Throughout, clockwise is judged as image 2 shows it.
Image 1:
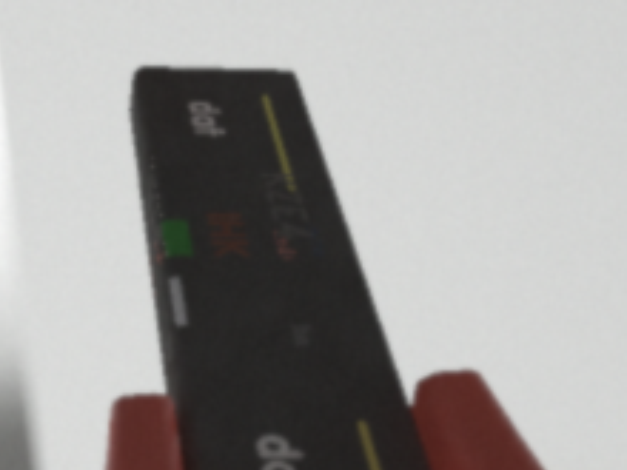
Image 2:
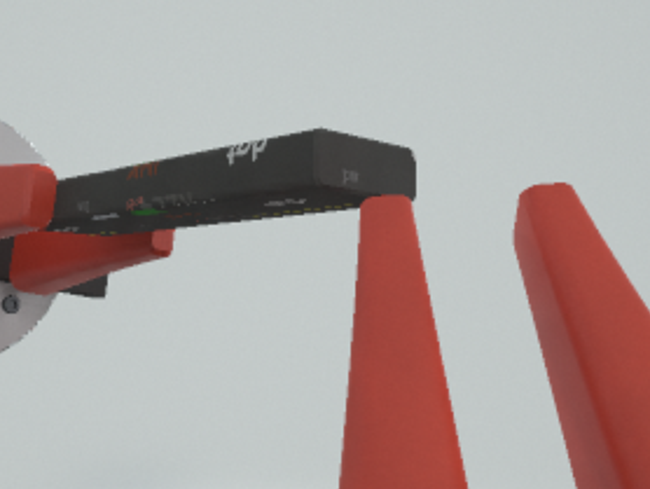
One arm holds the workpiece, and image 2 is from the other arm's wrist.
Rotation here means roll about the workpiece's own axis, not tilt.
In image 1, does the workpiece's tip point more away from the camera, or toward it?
away

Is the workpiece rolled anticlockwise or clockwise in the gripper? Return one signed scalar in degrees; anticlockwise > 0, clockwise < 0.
7
